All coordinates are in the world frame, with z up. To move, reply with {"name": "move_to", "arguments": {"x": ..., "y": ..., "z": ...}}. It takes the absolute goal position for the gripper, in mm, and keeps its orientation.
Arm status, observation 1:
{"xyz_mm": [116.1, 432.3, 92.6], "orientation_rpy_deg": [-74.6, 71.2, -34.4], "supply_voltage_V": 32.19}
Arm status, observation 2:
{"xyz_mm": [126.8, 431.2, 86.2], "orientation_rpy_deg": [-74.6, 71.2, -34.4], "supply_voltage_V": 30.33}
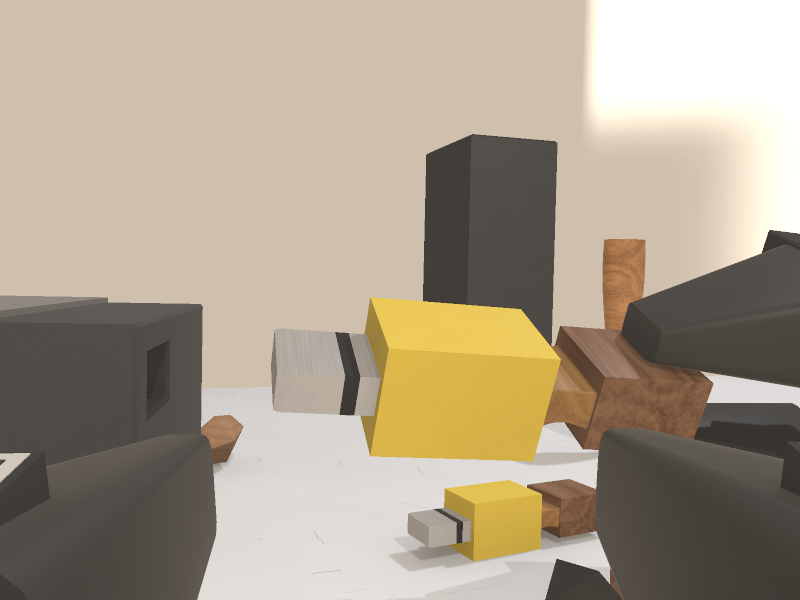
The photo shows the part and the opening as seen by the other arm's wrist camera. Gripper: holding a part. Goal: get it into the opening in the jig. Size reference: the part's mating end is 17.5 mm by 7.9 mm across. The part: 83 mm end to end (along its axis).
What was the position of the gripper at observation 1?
[116.1, 432.3, 92.6]
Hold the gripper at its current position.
{"name": "move_to", "arguments": {"x": 126.8, "y": 431.2, "z": 86.2}}
